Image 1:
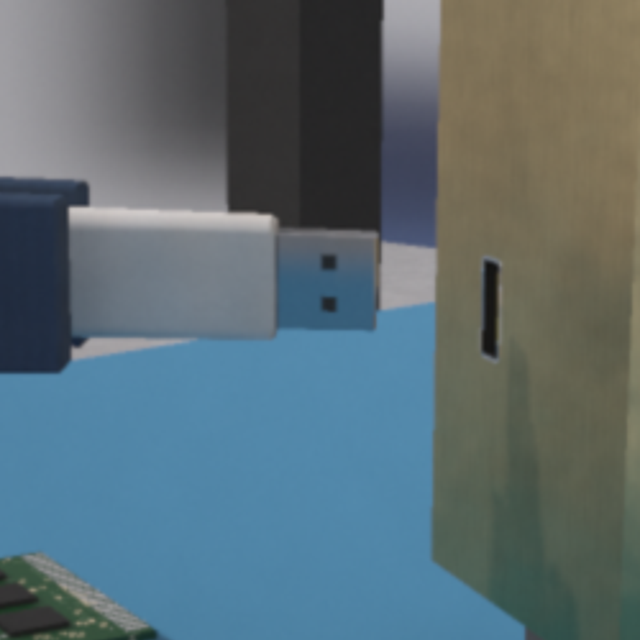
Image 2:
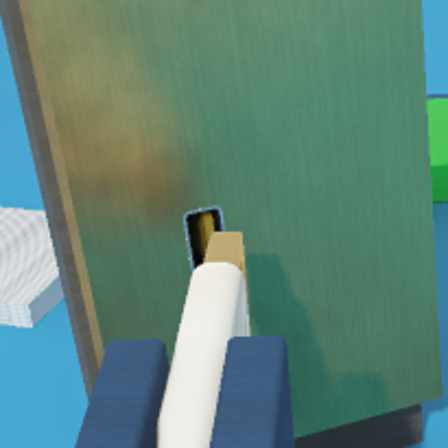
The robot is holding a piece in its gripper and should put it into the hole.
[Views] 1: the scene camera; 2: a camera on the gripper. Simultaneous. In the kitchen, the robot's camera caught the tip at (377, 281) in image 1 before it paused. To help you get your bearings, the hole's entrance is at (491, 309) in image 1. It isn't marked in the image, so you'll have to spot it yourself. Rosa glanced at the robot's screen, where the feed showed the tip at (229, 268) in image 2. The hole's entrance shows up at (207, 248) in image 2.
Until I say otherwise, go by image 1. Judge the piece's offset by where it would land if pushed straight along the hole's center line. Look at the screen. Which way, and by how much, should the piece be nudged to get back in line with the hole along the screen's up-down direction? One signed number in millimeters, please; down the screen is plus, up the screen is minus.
+4 mm
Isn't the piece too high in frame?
Yes
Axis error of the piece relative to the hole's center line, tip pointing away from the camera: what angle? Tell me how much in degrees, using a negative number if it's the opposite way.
-20
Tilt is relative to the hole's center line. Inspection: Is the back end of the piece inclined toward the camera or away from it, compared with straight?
The back end is inclined 20° away from the camera.
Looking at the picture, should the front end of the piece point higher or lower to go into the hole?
higher
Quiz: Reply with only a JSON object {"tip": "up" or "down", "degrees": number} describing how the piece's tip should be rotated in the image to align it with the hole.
{"tip": "up", "degrees": 4}
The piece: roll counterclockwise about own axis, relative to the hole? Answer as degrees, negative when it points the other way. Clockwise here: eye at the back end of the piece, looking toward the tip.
-2
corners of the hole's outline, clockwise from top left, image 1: (483, 258), (500, 263), (498, 360), (481, 353)
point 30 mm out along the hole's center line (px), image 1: (259, 318)
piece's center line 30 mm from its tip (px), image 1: (119, 273)
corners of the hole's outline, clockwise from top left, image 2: (185, 214), (218, 207), (229, 280), (197, 288)
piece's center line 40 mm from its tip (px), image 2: (200, 429)
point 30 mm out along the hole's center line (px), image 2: (264, 340)
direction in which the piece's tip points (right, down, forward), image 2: [-0.03, -0.54, 0.84]
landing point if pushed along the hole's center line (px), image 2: (202, 224)
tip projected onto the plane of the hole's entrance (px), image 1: (491, 278)
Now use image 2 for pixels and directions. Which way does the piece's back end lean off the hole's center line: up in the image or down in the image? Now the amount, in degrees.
down, 1 degree
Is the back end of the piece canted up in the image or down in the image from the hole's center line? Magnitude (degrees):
down, 1 degree
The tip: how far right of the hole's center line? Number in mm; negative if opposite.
0
